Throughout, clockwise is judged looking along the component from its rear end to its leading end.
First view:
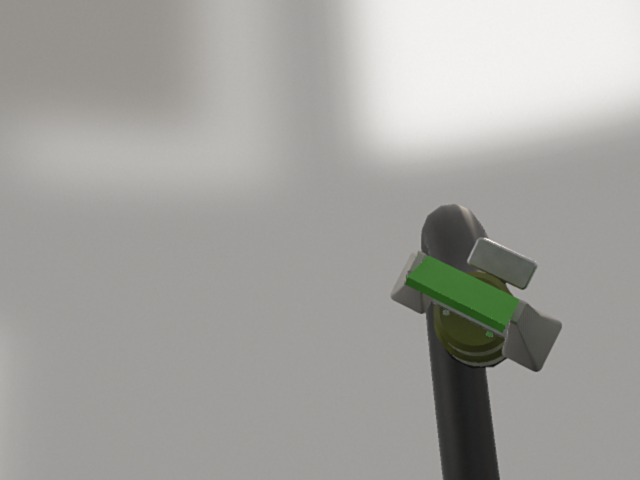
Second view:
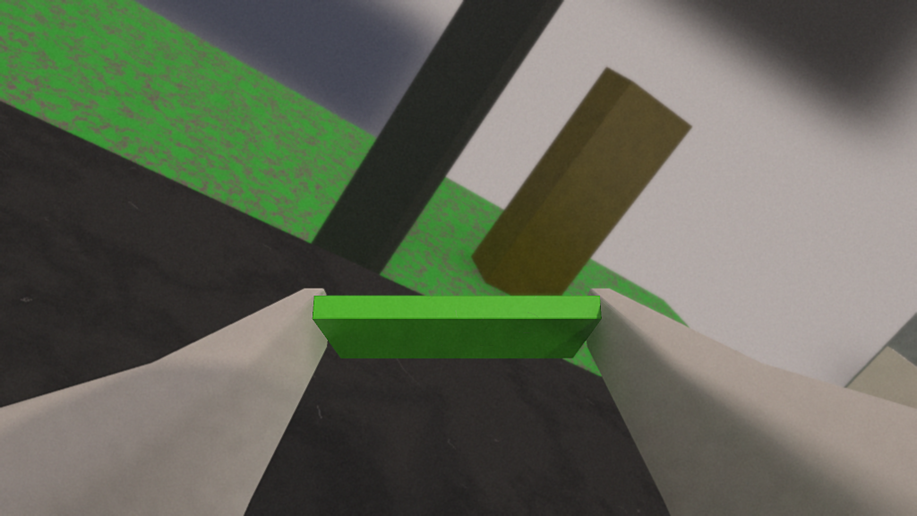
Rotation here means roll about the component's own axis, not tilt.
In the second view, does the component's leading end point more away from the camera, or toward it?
Away
